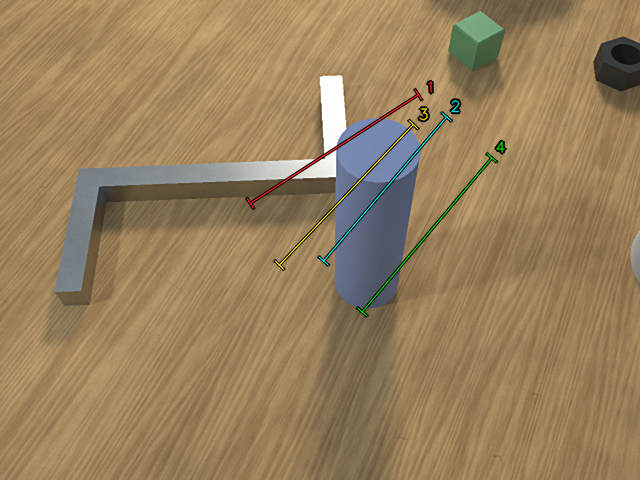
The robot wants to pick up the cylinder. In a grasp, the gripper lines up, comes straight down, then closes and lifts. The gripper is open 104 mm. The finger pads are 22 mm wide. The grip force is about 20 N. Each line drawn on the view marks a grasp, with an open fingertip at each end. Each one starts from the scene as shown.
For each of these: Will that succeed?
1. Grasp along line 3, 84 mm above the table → Yes.
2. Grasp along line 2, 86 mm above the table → Yes.
